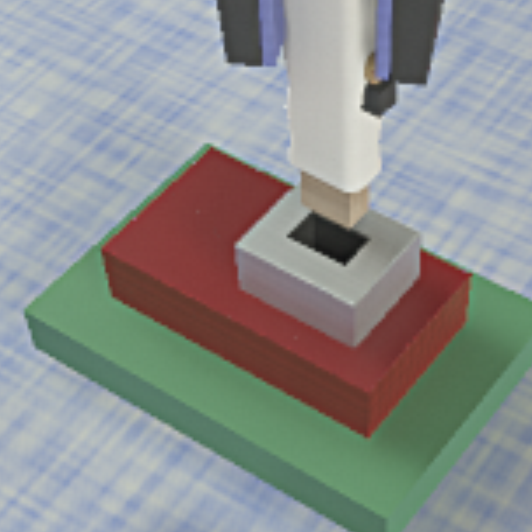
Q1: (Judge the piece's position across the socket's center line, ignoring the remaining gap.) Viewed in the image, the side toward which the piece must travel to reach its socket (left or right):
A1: Left
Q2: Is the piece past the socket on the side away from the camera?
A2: Yes
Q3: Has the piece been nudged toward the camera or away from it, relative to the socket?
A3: Away from it
